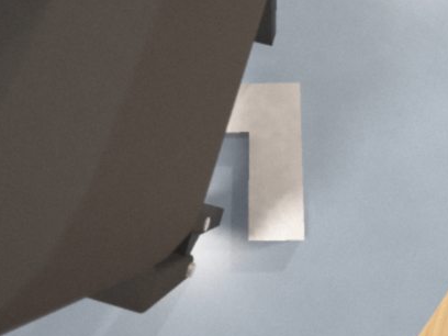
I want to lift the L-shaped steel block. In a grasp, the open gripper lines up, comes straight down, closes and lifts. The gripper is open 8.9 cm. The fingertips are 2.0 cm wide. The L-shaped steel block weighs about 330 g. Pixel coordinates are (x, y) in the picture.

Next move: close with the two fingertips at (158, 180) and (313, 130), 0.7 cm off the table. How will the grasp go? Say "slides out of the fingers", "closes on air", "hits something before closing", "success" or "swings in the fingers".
success
